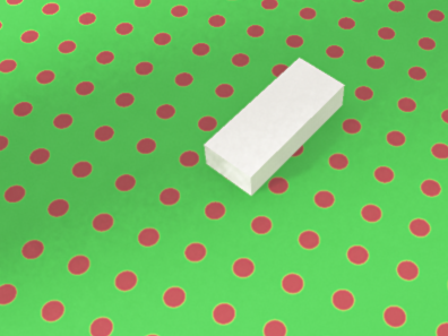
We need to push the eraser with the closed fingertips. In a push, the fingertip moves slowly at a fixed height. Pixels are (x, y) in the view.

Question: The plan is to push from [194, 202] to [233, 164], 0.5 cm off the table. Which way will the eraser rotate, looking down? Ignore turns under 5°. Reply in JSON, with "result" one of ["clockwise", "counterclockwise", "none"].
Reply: {"result": "none"}
